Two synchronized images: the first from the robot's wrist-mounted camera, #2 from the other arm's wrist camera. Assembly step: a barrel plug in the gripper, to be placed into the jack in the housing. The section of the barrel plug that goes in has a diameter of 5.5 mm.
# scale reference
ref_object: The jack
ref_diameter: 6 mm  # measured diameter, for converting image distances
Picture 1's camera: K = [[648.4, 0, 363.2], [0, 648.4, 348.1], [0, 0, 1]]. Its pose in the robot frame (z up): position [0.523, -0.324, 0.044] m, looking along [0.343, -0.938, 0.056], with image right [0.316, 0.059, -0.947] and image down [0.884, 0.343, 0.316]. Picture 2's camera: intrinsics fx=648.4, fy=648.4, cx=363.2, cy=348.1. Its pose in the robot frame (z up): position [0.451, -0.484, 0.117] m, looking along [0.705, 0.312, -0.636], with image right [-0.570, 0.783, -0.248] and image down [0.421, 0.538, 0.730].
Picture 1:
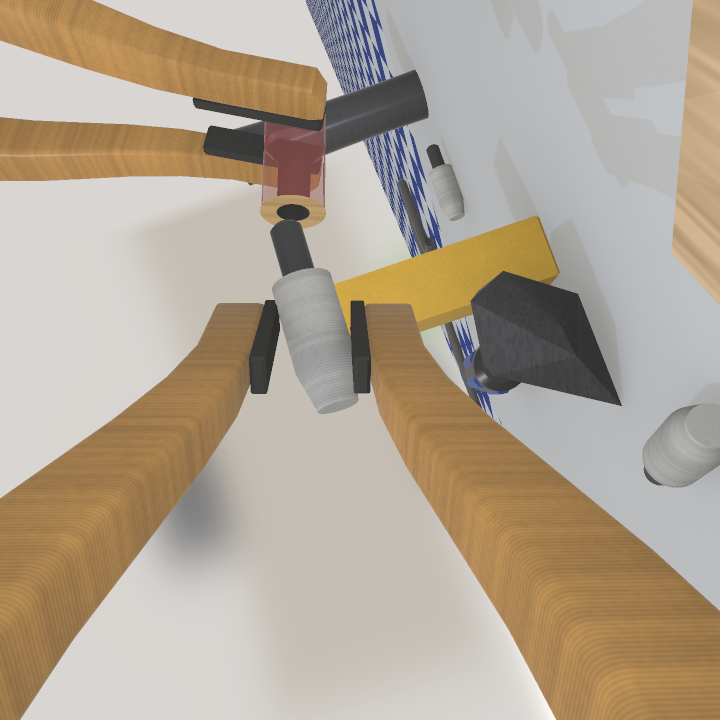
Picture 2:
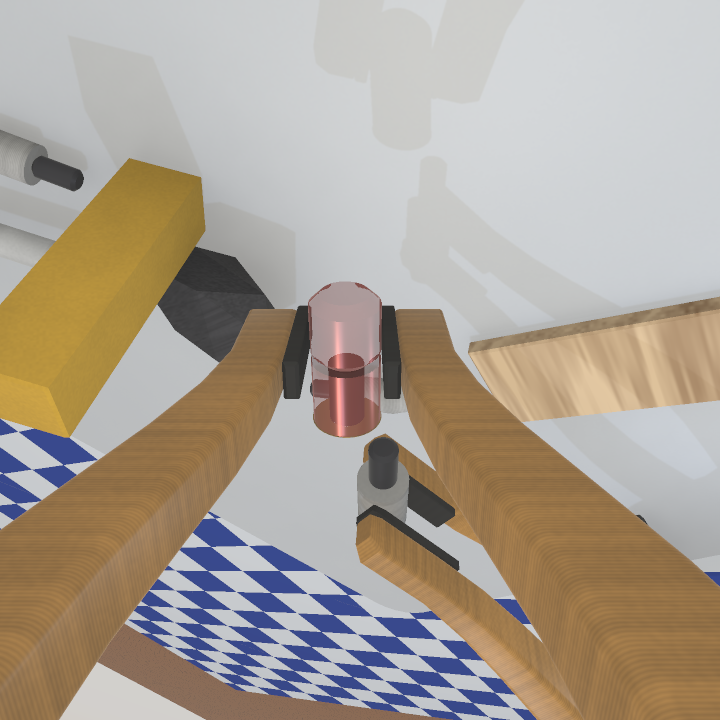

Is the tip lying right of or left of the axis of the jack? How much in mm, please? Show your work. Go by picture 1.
Tip at (284, 225), jack at (293, 212)
Gap along the axis ≈ 6.3 mm
Pushed straight in, it lands at (285, 193)
Its miss has a component of 8.2 px left
Scale that way ≈ 5.68 px/mm
Offset = 8.2 / 5.68 = 1.4 mm
So: left, 1.4 mm
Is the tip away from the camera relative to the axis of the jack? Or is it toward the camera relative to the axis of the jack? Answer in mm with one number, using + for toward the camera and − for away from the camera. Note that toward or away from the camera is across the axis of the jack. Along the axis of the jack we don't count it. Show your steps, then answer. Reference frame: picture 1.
Picture 1: tip at (284, 225), jack at (293, 212)
Picture 2: tip at (383, 447), jack at (347, 415)
Let g be the gap along the axis, d the offset away from picture 1's camera, and s the offset to the right in picture 1
s ≈ -1.4 mm
In picture 1 it looks 2.2 mm out along the axis: 0.86 g + 0.5 d = 2.2
In picture 2 it looks 6.3 mm across the axis (right is positive): -1.0 d + 0.01 s = 6.3
Solving: g = 6.2 mm, d = -6.3 mm
So: +6.3
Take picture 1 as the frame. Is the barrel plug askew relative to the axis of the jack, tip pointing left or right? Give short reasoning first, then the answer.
Tip at (284, 225)
30 mm back along its center line: (333, 390)
If it were straight, that would be at (279, 397)
The difference has a component of 53.4 px right
At about 6.45 px/mm, that's 53.4 / 6.45 = 8.3 mm
Its tail end leans asin(8.3 / 30) = 16° that way, so its tip points left
So: left
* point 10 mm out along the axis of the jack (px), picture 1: (292, 262)
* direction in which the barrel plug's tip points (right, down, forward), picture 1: [-0.29, -0.91, 0.29]
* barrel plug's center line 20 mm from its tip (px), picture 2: (382, 501)
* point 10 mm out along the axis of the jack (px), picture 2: (348, 458)
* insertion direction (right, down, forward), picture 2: [0.00, -0.84, -0.54]
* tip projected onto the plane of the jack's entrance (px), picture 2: (384, 419)
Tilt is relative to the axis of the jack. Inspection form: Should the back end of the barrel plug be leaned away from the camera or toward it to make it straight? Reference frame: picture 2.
The back end should be leaned 16° toward the camera.
